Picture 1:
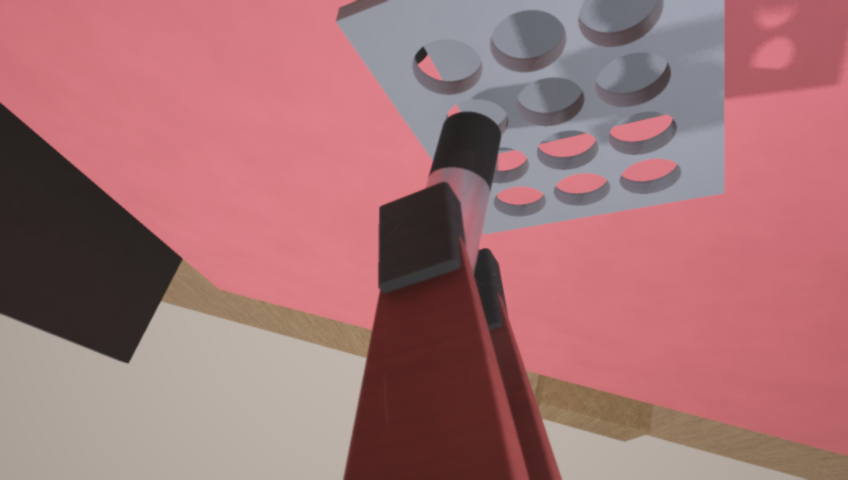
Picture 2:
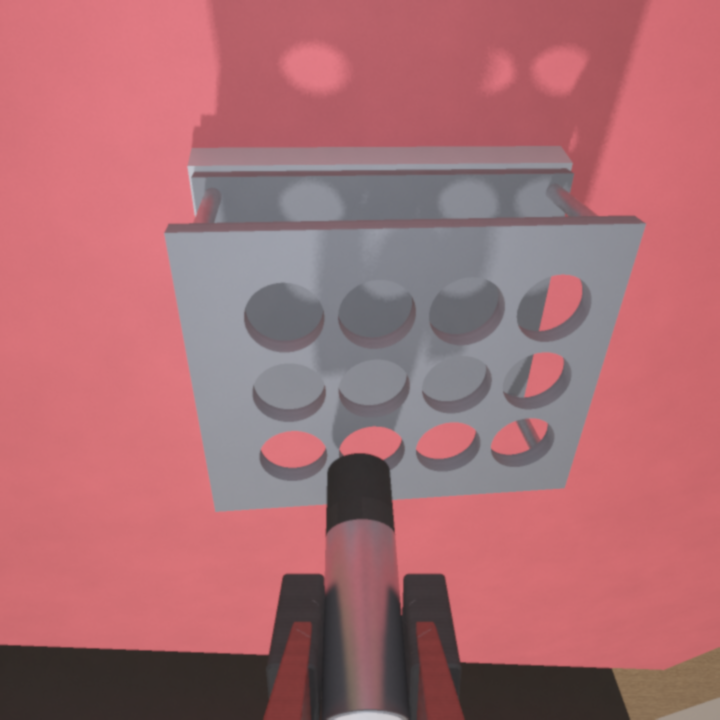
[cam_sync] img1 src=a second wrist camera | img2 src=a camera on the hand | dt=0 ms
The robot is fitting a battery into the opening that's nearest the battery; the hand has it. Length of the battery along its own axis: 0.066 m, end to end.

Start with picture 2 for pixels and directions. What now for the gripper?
Swing the battery's rear end 5° to the right and 6° nearer to the camera, pivoting on its leading end. Shift the battery 4.8 mm to the right and 1.2 mm further from the camera. Then guide it straight in.
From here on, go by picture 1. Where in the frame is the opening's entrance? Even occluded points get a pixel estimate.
(476, 122)
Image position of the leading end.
(471, 132)
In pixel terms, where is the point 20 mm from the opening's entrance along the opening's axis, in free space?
(474, 171)
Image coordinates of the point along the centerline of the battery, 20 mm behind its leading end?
(459, 183)
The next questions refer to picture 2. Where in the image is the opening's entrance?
(372, 452)
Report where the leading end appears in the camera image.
(358, 472)
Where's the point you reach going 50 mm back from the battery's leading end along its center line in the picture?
(363, 651)
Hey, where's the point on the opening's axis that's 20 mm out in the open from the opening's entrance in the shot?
(380, 502)
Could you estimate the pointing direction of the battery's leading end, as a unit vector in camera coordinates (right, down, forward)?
[-0.03, -0.66, 0.75]
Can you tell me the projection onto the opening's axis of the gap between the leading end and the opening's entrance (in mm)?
8.7 mm
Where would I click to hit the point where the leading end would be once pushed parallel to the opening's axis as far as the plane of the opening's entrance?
(355, 451)
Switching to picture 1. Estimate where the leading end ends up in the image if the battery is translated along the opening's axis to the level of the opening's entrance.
(472, 111)
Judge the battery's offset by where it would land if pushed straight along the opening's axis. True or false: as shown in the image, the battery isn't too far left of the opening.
False
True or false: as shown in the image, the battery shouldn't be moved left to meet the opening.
True
